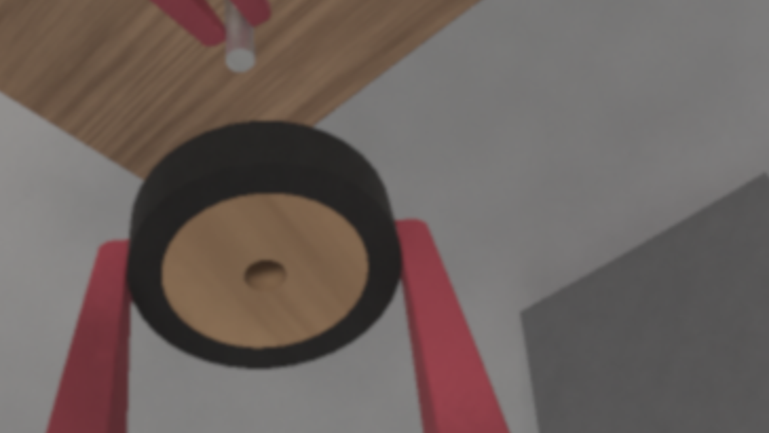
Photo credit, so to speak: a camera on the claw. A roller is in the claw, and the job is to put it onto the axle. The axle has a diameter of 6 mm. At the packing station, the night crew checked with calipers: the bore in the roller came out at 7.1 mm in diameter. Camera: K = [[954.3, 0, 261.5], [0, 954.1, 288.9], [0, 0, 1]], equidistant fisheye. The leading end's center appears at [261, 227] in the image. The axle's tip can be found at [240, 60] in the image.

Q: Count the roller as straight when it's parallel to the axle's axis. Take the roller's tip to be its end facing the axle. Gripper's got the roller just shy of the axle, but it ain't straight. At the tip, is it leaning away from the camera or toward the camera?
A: Away
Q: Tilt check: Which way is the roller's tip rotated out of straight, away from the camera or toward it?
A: The tip is rotated 7° away from the camera.
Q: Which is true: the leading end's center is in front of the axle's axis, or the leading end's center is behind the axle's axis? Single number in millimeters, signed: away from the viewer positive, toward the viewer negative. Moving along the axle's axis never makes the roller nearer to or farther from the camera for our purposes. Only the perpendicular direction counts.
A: 1
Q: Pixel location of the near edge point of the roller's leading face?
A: [256, 117]
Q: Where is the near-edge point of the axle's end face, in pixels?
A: [239, 48]
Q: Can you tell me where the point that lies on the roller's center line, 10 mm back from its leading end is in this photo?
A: [264, 265]
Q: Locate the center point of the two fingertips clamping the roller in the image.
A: [262, 236]
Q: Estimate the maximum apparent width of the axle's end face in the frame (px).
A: 29
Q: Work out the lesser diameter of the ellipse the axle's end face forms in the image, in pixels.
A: 23
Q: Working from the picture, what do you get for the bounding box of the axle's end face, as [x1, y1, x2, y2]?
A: [226, 48, 254, 71]
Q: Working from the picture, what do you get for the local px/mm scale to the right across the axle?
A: 4.8
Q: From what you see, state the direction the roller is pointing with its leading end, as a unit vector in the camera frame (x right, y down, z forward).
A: [-0.05, -0.68, 0.73]
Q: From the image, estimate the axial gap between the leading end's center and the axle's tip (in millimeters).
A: 48
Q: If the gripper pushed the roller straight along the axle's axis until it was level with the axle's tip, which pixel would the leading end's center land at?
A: [252, 61]
